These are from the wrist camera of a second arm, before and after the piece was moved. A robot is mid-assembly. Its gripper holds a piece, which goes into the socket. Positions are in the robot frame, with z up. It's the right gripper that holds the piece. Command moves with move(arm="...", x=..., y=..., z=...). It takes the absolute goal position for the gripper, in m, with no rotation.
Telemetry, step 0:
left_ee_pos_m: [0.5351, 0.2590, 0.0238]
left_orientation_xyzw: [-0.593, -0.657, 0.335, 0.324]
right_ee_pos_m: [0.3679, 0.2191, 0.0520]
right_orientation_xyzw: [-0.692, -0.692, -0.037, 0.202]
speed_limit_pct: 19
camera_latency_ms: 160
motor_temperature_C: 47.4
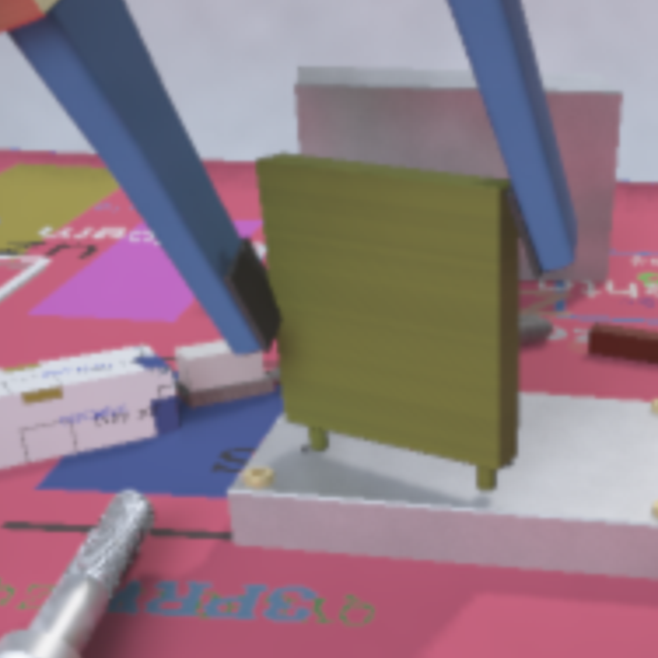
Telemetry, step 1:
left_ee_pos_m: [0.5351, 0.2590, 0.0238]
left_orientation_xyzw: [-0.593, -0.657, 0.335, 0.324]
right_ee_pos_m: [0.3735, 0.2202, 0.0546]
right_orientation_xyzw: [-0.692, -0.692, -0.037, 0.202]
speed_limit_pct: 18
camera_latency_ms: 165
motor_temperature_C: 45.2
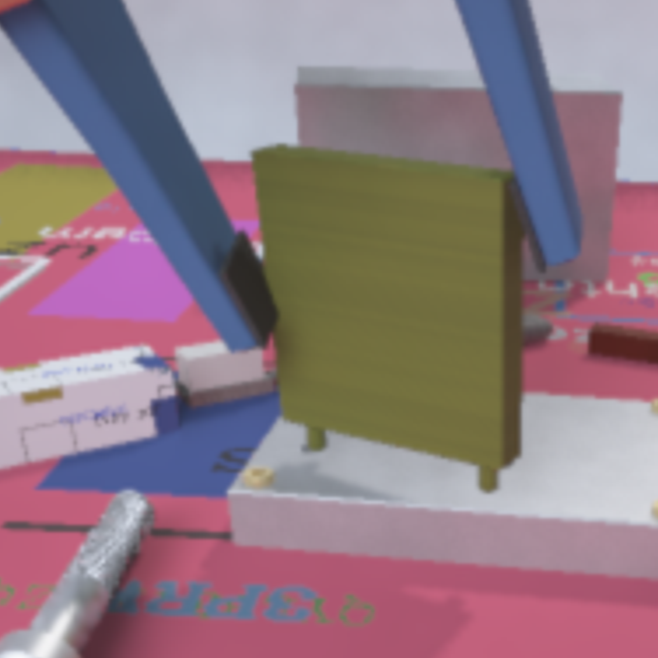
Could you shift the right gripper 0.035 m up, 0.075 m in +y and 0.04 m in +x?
move(arm="right", x=0.4135, y=0.2952, z=0.0896)
